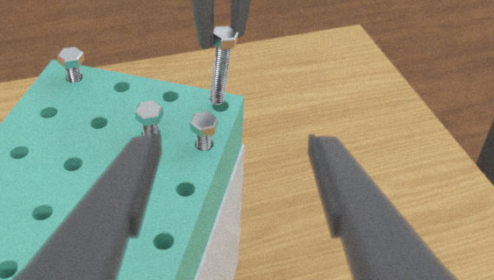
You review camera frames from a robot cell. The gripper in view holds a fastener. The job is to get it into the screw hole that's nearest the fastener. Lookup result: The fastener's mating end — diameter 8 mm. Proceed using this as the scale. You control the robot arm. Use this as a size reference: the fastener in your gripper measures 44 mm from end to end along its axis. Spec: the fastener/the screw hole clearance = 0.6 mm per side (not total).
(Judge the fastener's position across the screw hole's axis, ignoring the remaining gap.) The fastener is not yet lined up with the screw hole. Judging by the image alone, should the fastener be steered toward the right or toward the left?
Toward the right
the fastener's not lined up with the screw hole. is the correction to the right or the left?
to the right
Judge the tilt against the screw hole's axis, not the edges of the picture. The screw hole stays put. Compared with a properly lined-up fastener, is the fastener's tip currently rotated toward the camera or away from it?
The tip is rotated 3° toward the camera.
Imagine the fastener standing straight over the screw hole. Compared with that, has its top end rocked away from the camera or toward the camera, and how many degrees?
Away from the camera, 3 degrees.
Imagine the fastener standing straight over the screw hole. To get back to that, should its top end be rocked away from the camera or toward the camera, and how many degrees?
Toward the camera, 3 degrees.
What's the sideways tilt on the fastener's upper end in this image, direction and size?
Right, 5°
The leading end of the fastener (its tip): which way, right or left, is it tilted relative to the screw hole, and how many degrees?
Left, 5°
